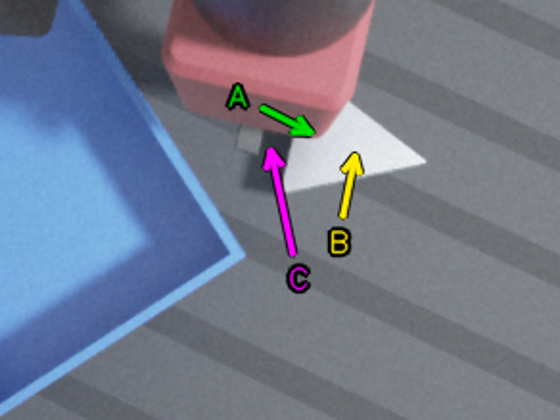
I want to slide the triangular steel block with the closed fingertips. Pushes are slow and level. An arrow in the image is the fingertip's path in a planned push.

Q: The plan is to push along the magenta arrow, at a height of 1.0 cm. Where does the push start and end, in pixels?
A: From (292, 253) to (270, 151)

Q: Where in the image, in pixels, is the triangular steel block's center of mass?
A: (335, 144)

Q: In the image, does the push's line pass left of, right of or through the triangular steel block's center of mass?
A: Left of it

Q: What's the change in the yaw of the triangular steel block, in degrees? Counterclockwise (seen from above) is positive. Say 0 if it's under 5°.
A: -39
